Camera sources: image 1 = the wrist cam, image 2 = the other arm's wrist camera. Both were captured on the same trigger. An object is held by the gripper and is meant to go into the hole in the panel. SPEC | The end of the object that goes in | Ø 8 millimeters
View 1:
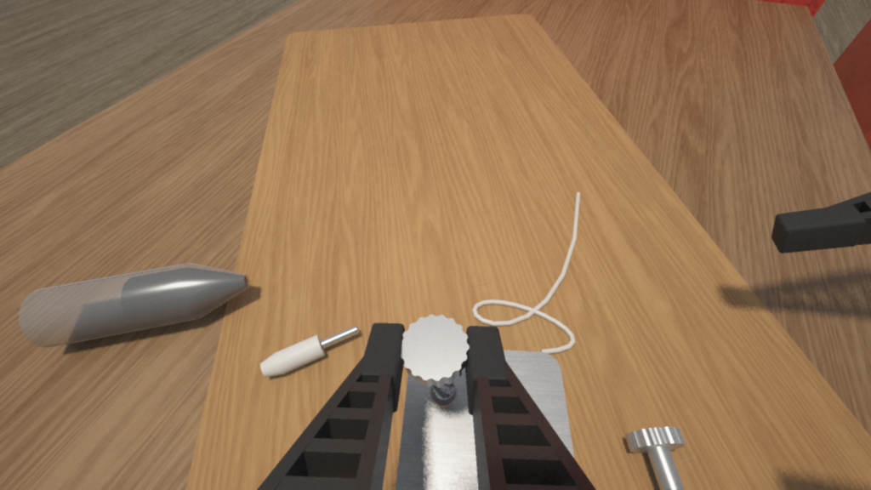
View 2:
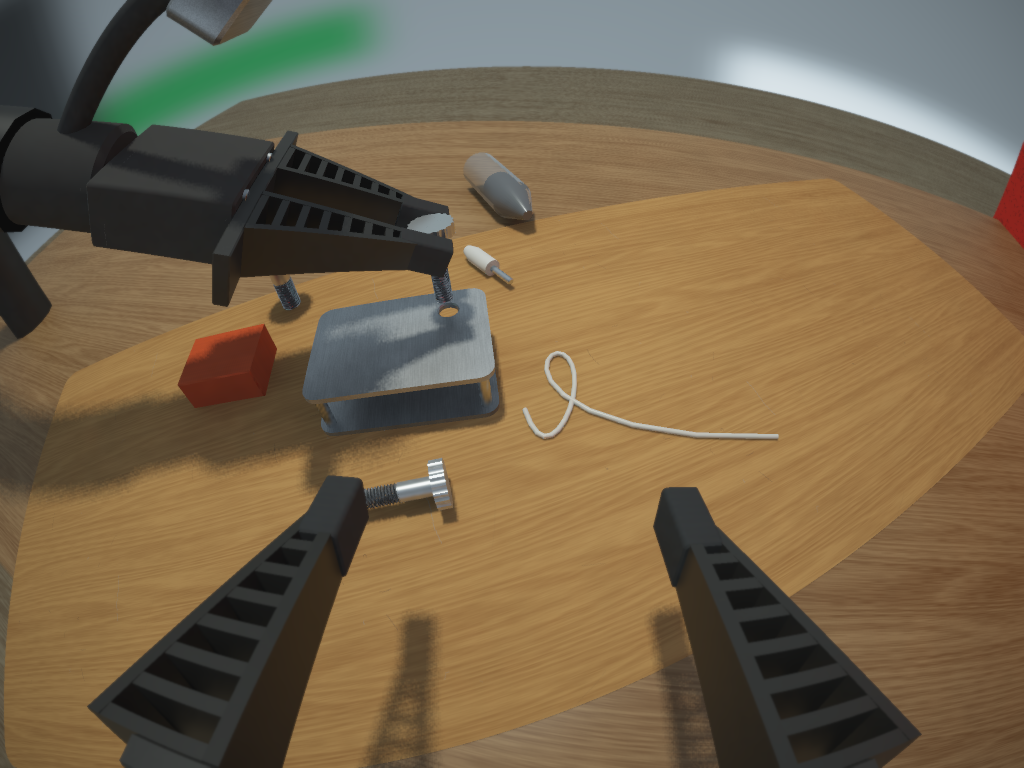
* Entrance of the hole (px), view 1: [443, 392]
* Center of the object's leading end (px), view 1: [443, 388]
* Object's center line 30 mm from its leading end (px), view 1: [436, 356]
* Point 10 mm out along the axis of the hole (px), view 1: [443, 383]
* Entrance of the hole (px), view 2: [448, 309]
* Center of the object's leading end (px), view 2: [444, 298]
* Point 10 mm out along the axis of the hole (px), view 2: [444, 292]
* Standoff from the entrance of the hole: 6.5 mm
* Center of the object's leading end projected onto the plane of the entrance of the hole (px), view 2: [446, 310]
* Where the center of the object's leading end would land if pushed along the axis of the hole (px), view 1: [443, 394]
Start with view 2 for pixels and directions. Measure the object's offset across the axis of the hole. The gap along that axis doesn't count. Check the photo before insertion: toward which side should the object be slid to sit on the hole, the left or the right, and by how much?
The right, 0.7 mm
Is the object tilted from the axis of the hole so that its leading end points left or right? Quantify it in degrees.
Right, 0.1 degrees
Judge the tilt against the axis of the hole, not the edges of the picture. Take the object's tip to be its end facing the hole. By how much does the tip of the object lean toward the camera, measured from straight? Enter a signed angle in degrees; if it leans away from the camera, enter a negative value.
4.0°
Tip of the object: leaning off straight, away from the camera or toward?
Toward
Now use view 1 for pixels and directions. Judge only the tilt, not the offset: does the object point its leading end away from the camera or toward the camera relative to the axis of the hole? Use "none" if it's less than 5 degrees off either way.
none
